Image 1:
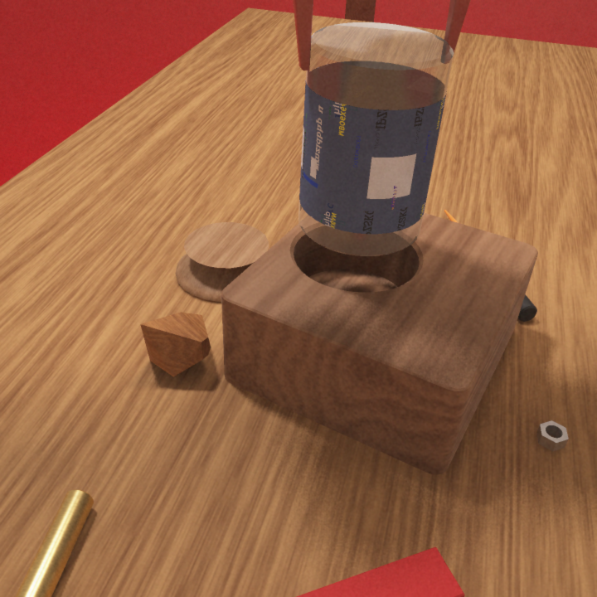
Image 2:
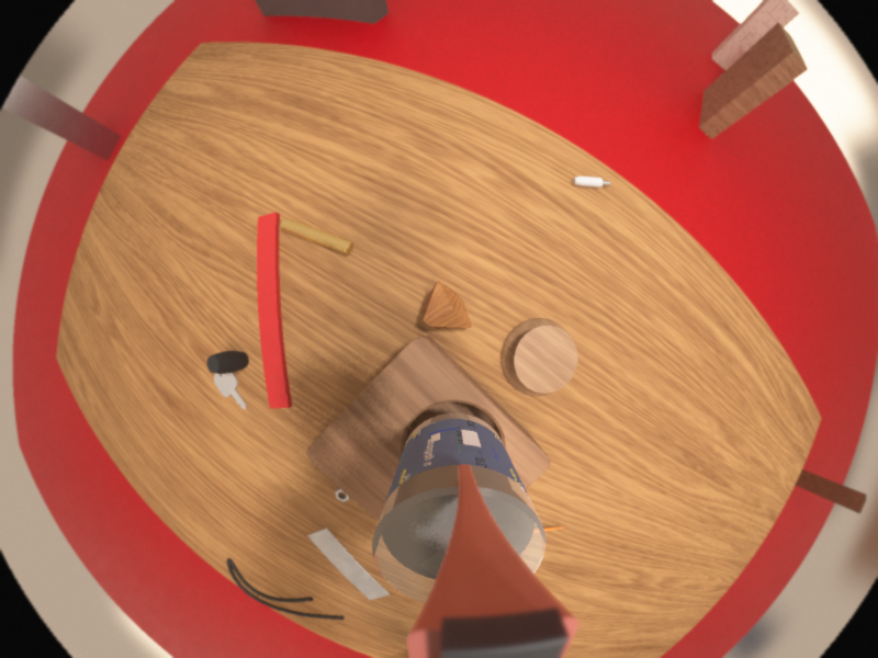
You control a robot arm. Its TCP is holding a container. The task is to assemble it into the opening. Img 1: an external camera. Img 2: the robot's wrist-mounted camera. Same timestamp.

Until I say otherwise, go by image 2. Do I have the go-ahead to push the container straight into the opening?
Yes. It's lined up and straight, so guide it straight in.
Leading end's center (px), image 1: (359, 224)
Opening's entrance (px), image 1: (356, 252)
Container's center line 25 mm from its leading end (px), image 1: (364, 181)
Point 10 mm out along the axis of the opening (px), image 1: (358, 236)
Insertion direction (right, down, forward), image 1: [-0.04, 0.79, 0.61]
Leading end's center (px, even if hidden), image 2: (453, 460)
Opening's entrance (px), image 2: (453, 450)
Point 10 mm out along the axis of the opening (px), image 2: (453, 455)
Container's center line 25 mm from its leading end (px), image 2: (455, 478)
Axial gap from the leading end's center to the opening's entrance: 17.7 mm
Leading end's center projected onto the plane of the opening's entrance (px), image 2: (453, 449)
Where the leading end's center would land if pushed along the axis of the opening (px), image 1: (355, 252)
